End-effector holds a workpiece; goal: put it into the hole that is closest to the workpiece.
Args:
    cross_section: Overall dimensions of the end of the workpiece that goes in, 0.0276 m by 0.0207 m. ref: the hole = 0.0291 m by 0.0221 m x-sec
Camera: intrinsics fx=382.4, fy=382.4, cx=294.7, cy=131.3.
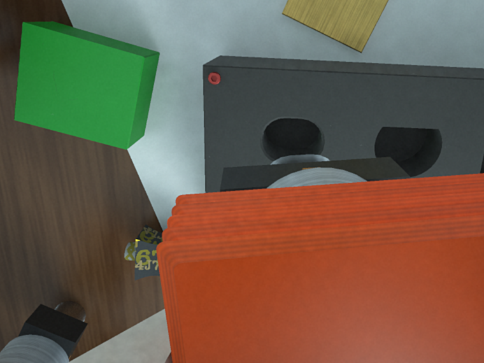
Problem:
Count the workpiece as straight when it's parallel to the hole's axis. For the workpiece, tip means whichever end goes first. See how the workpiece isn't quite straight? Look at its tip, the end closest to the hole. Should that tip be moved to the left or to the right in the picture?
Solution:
Right
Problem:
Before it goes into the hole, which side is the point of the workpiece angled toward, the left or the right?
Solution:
It's angled toward the left.
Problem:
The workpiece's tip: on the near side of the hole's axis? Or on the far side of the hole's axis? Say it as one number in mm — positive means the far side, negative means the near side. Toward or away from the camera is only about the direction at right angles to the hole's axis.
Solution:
-0.6
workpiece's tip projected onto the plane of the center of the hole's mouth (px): [297, 139]
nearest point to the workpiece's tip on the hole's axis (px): [292, 182]
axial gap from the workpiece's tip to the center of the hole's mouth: 47.4 mm
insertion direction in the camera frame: [-0.01, -0.29, 0.96]
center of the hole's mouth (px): [292, 141]
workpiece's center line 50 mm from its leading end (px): [328, 267]
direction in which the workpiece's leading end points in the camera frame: [-0.12, -0.28, 0.95]
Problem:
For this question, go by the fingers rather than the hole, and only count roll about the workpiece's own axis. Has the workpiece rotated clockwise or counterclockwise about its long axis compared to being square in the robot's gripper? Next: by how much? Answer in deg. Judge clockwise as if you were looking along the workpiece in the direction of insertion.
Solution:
clockwise, 1.7°
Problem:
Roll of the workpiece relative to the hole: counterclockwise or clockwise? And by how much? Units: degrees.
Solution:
counterclockwise, 4.1°
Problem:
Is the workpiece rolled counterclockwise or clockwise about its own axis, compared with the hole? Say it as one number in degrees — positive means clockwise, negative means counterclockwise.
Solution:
-4.1
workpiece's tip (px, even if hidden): [300, 180]
